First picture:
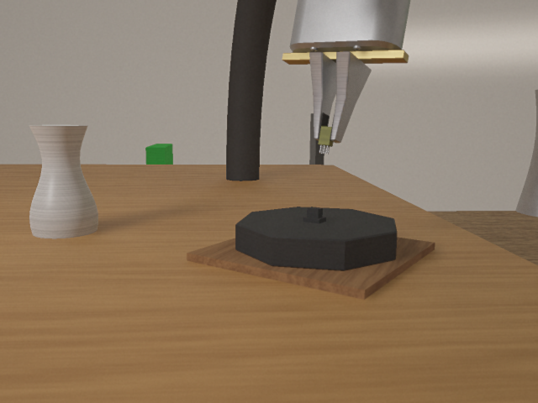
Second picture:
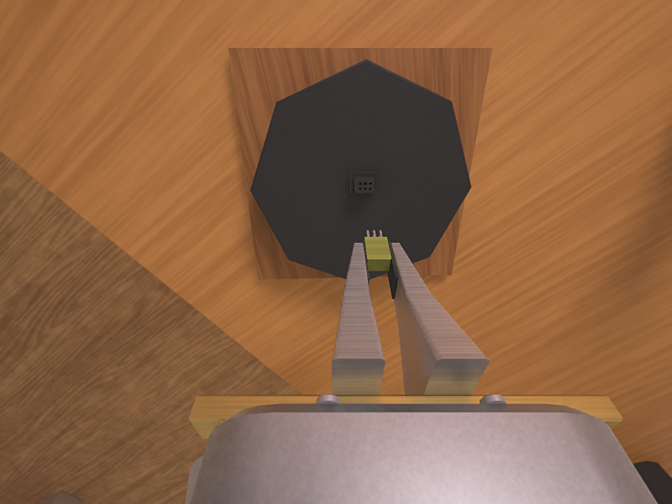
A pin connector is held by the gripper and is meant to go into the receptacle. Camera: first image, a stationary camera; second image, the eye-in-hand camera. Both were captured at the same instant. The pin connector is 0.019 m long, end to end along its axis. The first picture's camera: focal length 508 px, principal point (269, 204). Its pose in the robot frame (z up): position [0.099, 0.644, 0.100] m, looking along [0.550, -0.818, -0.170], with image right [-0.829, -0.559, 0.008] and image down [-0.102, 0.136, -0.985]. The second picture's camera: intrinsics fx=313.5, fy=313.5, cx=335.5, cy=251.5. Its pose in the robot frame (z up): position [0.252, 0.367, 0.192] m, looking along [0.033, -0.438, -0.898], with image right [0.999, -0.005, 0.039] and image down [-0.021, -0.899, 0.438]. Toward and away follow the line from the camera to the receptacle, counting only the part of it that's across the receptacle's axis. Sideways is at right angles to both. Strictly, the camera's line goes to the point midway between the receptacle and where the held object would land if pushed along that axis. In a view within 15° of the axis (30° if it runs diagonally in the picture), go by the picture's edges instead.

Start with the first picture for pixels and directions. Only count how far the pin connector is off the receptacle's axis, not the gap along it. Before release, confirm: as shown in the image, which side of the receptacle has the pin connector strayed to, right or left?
Right

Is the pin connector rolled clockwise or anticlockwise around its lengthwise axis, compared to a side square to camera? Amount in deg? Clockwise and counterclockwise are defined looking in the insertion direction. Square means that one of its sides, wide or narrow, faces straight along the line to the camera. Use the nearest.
Hard to tell from this view: probably between 44 degrees clockwise and 11 degrees anticlockwise. A closer look or another angle would help.

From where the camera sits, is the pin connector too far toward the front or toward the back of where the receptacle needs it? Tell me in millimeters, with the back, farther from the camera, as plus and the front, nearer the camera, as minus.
+8.1 mm

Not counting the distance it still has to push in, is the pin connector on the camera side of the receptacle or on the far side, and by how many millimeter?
On the far side, 8.1 mm.

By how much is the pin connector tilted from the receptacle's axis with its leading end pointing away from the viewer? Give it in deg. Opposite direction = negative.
-11

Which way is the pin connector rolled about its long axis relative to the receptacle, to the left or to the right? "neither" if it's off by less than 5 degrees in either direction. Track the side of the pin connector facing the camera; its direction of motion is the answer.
neither

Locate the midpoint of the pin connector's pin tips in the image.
(323, 153)

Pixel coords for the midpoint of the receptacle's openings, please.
(314, 207)

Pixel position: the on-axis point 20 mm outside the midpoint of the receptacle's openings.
(315, 180)

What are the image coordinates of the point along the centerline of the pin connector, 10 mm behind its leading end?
(326, 140)

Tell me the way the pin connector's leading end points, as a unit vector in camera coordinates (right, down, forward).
[-0.17, 0.99, 0.00]

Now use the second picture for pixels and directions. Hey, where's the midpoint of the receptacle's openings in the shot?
(365, 186)

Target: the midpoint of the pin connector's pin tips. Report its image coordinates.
(373, 233)

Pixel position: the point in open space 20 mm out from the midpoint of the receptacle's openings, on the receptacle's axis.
(370, 197)

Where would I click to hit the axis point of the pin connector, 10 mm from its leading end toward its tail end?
(376, 249)

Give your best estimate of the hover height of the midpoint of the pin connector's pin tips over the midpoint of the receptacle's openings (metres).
0.0384

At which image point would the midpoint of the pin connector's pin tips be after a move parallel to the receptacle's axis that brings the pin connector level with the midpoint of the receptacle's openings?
(362, 205)

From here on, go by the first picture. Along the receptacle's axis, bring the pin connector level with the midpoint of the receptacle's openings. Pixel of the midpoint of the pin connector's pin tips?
(322, 206)
